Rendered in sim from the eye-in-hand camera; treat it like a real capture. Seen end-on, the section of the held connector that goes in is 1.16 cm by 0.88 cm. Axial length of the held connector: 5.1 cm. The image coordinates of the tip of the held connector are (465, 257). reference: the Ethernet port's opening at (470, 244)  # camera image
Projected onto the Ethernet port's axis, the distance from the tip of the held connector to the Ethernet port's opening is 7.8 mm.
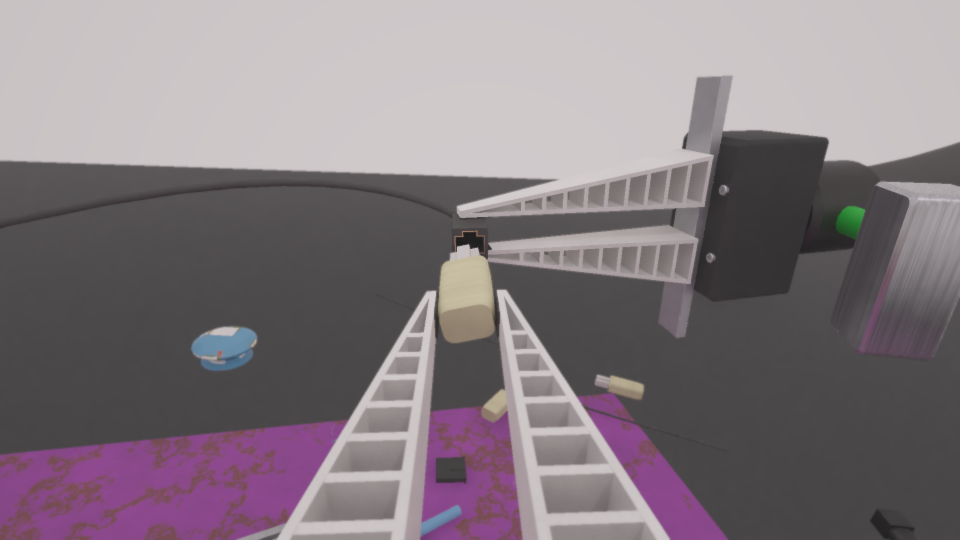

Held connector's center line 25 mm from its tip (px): (466, 285)
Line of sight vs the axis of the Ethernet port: 18.7 degrees
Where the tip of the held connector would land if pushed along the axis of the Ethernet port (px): (465, 251)
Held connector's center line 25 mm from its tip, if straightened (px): (466, 281)
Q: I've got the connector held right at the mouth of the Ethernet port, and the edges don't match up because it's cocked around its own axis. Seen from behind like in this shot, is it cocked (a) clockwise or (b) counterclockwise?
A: b
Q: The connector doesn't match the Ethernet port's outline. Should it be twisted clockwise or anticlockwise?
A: clockwise
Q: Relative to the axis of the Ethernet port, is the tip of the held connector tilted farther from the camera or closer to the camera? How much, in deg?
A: 3.8 degrees closer
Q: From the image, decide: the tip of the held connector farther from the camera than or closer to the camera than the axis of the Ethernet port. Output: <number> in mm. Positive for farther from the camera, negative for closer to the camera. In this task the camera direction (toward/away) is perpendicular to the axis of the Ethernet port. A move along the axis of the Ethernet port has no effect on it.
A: 2.8
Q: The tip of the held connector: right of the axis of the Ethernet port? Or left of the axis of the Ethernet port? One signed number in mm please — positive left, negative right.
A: 1.9
